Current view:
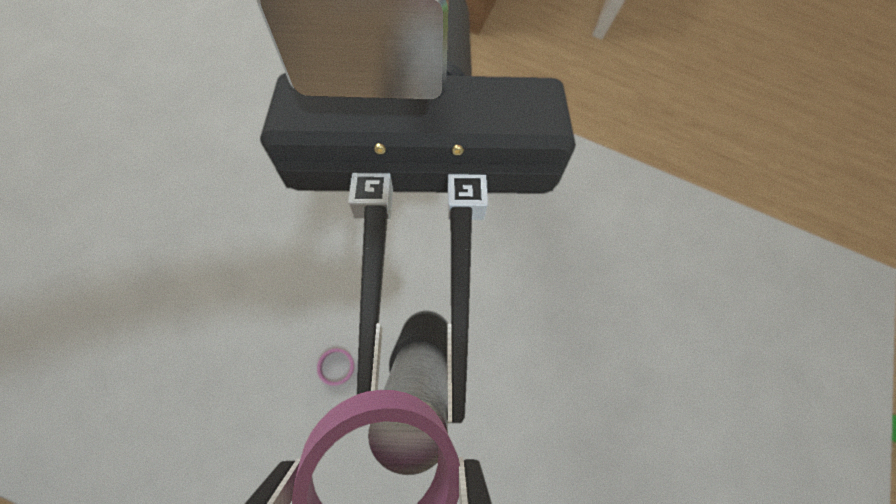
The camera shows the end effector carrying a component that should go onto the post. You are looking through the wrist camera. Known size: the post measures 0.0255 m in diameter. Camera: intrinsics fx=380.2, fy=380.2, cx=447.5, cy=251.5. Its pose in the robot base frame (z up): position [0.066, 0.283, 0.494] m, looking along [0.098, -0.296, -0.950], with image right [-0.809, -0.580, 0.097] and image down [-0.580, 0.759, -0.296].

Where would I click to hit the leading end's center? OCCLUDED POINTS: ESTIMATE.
[377, 462]
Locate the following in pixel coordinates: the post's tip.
[408, 436]
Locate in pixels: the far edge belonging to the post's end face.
[399, 474]
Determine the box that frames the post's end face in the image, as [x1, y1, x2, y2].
[368, 397, 447, 475]
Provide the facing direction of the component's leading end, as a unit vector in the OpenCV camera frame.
[-0.24, -0.03, 0.97]
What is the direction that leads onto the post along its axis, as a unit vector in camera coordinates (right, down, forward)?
[-0.01, -0.05, 1.00]
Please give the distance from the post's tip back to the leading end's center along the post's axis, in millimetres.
13.3
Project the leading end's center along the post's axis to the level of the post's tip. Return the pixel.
[385, 437]
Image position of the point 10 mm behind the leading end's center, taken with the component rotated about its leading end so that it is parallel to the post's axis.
[370, 486]
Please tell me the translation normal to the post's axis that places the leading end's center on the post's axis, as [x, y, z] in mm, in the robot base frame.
[-5.8, -4.4, 0.7]
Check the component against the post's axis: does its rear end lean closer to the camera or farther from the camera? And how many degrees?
5 degrees closer
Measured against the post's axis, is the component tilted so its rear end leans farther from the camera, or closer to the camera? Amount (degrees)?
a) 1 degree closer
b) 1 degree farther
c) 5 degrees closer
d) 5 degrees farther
c
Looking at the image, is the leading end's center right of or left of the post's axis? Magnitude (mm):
7.1 mm left
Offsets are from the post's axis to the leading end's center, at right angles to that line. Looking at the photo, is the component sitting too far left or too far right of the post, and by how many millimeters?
Too far left, 7.1 mm
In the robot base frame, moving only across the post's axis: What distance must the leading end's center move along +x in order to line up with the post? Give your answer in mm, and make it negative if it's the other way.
-5.8
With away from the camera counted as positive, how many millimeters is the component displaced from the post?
1.9 mm
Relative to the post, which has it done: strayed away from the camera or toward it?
away
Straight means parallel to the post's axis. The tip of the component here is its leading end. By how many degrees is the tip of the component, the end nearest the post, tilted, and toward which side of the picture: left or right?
13° to the left
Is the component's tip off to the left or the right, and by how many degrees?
The left, 13°
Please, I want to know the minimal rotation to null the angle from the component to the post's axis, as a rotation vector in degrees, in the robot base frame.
[-9, 9, -5]
